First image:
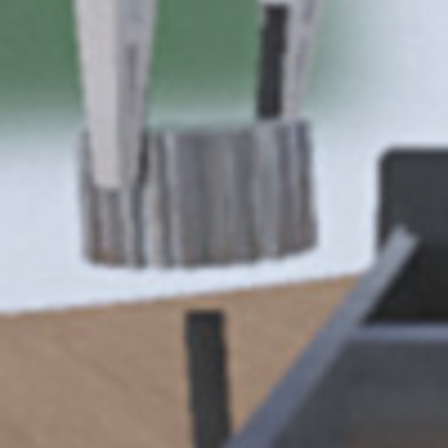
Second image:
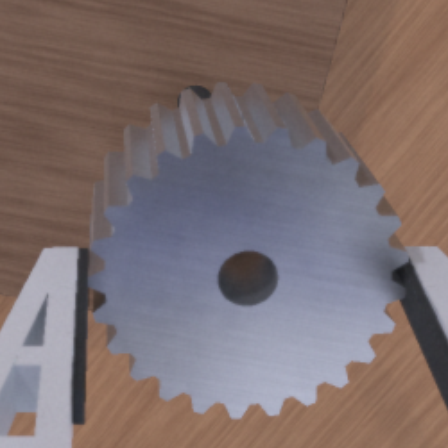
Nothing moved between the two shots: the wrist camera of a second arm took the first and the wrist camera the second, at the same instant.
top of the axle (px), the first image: x=203, y=312
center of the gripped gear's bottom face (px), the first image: x=199, y=253
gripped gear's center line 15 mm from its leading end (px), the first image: x=194, y=169
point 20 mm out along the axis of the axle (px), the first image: x=197, y=201
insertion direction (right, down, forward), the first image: [0.06, 0.99, -0.11]
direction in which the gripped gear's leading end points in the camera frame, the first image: [0.06, 0.99, -0.11]
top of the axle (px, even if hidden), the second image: x=221, y=190
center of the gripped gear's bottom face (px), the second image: x=228, y=215
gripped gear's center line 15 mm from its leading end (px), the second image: x=240, y=255
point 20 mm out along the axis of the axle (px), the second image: x=236, y=239
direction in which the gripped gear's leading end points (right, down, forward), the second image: [0.00, -0.29, 0.96]
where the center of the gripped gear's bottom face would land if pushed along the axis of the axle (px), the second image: x=221, y=190
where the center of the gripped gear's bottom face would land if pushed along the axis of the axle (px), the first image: x=203, y=312
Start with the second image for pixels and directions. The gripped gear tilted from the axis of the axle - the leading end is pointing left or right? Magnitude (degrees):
0°
